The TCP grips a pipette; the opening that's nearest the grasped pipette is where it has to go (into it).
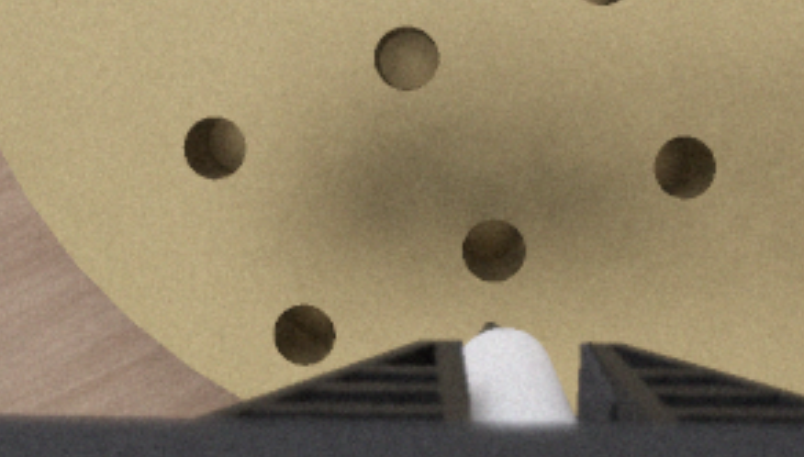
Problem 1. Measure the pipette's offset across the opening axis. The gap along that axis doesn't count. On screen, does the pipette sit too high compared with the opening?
No

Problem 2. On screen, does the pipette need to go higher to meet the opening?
Yes

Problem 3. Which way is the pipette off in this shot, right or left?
It's off to the left.

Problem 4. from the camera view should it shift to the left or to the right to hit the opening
to the right

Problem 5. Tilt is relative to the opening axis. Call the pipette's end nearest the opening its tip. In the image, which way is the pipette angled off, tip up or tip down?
Tip up

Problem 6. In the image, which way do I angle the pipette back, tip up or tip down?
Tip down
